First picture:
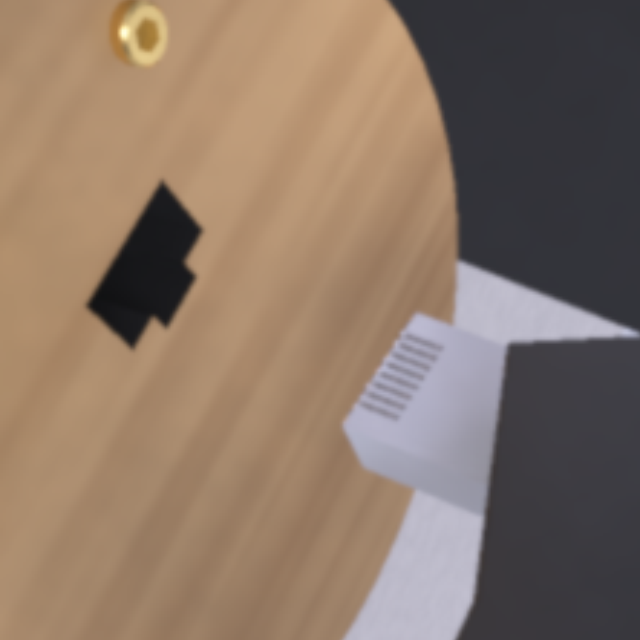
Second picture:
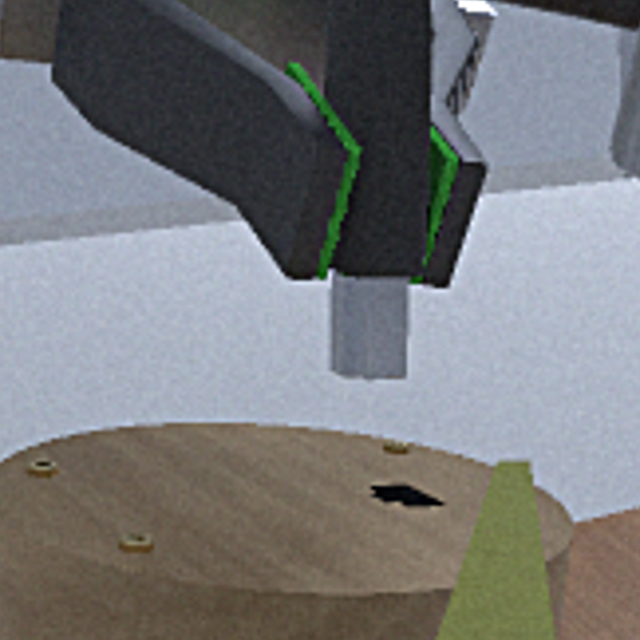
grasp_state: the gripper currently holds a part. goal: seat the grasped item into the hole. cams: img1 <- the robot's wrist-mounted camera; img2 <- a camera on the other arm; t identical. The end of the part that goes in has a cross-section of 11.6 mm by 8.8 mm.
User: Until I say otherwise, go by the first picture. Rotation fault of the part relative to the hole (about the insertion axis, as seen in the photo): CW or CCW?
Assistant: CW

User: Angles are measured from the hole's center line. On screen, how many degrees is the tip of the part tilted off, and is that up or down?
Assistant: 3°, up

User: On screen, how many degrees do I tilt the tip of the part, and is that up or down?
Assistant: 3°, down

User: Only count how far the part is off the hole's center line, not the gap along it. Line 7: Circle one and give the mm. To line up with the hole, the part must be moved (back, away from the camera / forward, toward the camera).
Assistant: Forward, toward the camera, 8.0 mm

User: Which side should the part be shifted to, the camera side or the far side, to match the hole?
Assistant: The camera side, 8.0 mm.

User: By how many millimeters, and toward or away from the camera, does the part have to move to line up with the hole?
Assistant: 8.0 mm toward the camera.

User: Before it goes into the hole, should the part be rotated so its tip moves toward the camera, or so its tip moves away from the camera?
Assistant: It should be rotated so its tip moves away from the camera.

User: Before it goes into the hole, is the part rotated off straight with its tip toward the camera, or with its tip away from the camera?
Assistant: It's rotated with its tip toward the camera.

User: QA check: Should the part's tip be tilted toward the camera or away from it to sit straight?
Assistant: The tip should be tilted 2° away from the camera.

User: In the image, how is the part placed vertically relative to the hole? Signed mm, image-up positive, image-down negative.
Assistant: -3.4 mm

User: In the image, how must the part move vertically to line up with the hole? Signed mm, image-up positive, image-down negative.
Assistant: +3.4 mm
